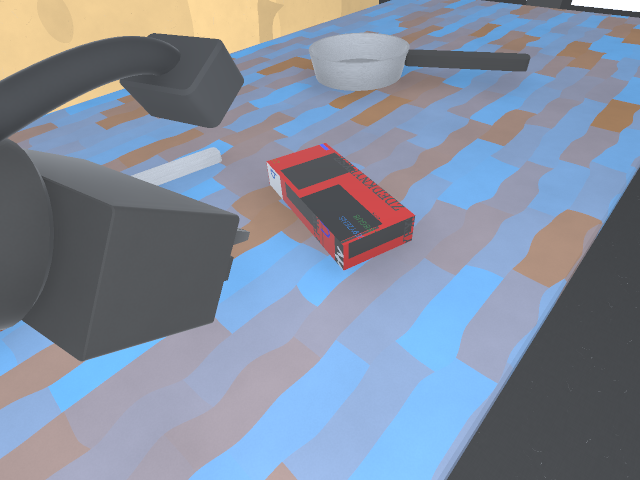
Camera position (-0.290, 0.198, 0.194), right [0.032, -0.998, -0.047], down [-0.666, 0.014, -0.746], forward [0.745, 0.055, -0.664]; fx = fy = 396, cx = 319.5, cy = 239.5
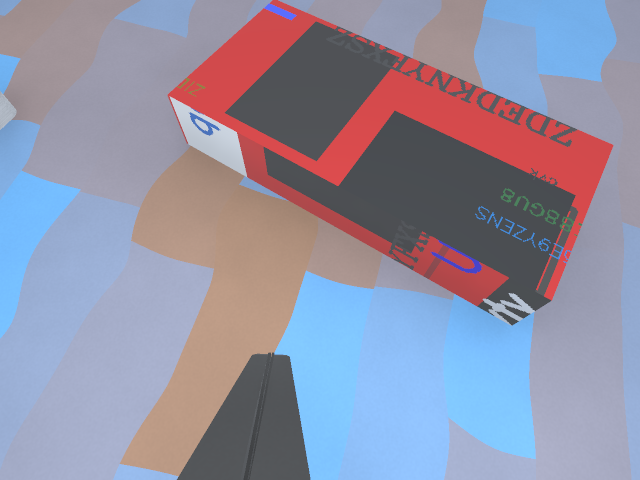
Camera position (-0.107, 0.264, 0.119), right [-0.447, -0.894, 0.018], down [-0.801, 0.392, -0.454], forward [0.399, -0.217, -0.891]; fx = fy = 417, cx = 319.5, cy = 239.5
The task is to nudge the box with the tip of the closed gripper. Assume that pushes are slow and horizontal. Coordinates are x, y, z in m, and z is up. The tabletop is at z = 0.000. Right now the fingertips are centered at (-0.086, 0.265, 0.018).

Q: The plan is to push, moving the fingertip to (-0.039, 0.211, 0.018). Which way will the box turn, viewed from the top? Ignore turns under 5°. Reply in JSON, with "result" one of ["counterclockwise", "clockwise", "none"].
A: {"result": "none"}

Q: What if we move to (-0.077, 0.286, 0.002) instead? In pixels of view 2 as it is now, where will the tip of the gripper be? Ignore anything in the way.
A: (189, 380)

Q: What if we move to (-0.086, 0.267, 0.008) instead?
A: (265, 374)

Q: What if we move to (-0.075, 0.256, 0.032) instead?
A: (280, 288)
